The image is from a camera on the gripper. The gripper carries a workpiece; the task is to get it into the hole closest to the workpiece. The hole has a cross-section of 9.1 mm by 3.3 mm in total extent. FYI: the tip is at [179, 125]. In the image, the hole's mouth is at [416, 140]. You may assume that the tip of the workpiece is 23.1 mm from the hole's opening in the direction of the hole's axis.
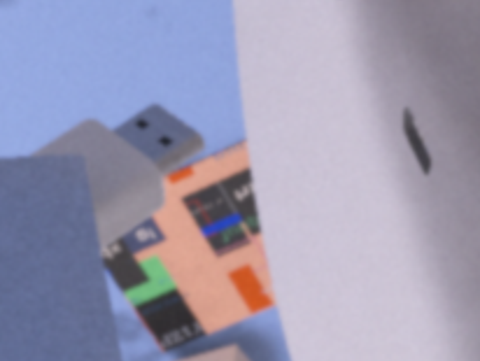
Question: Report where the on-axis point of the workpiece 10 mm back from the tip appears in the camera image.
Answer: [104, 175]
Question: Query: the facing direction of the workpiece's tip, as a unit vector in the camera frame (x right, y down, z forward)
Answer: [0.80, -0.51, 0.32]
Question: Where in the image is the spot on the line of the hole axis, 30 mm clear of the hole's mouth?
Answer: [120, 166]
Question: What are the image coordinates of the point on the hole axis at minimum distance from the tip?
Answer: [188, 160]
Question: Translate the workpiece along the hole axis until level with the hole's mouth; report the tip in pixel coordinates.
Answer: [401, 105]
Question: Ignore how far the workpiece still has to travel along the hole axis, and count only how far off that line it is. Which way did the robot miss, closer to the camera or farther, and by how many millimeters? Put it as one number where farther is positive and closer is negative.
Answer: +4 mm
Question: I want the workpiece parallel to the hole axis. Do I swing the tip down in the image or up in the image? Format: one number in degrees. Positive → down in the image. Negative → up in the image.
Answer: 26
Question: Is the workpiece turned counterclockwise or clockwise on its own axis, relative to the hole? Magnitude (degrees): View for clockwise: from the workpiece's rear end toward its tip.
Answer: 1° clockwise
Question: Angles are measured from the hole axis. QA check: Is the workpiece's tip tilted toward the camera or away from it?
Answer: The tip is tilted 19° away from the camera.
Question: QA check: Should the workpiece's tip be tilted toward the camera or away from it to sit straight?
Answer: The tip should be tilted 19° toward the camera.
